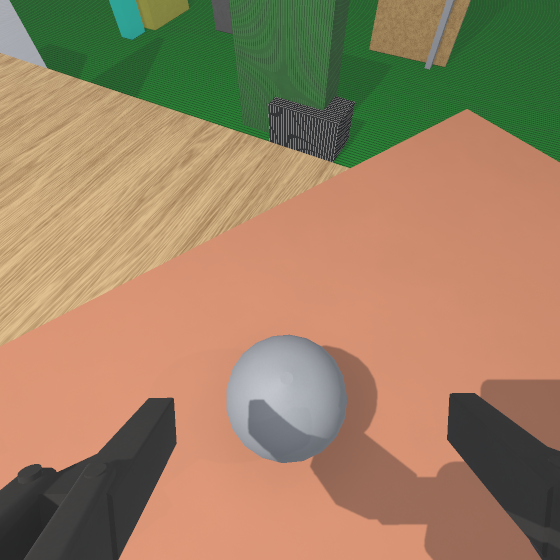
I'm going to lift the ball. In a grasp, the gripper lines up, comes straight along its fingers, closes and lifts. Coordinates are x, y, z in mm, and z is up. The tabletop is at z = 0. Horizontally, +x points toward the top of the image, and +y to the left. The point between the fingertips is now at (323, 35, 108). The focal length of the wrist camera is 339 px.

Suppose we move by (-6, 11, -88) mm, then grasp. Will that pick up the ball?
No.

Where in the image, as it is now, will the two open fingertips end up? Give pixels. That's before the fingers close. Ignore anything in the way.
(196, 460) and (367, 457)

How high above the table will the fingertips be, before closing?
20 mm
